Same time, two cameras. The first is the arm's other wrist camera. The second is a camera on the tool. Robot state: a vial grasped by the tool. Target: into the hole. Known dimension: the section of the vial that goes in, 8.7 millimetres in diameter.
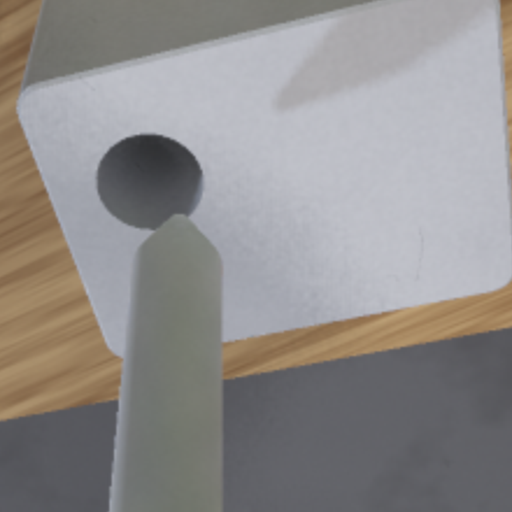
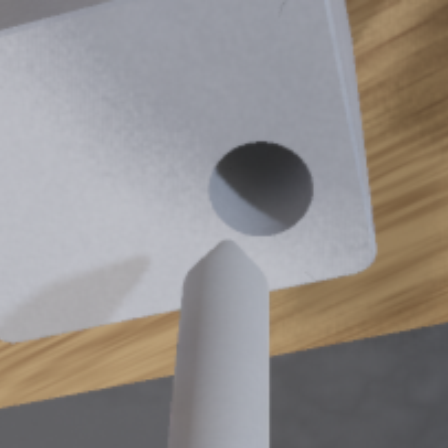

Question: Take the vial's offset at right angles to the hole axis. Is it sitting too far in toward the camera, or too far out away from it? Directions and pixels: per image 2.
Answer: Too far out away from it
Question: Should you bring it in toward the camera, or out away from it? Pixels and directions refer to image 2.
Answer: In toward the camera
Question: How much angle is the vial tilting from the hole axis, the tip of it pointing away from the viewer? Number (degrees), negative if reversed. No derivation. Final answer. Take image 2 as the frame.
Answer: 0
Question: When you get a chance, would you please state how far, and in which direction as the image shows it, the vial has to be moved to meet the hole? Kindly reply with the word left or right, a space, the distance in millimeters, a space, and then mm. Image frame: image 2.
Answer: right 3.4 mm
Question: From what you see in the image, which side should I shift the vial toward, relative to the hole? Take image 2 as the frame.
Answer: The right
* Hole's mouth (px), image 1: [149, 183]
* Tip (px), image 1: [179, 223]
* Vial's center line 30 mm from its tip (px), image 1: [169, 425]
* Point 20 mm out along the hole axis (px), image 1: [140, 296]
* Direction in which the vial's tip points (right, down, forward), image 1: [0.02, -0.73, 0.69]
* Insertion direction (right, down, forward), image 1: [0.02, -0.73, 0.69]
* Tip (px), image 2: [227, 248]
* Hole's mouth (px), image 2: [261, 190]
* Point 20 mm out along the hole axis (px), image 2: [259, 296]
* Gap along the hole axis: 9.5 mm
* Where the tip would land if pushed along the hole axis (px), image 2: [230, 200]
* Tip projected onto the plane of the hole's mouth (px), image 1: [181, 172]
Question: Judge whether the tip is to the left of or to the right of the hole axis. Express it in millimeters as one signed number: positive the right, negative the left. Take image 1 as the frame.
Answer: +3.3
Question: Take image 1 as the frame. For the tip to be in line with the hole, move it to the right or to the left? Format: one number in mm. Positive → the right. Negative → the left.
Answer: -3.3
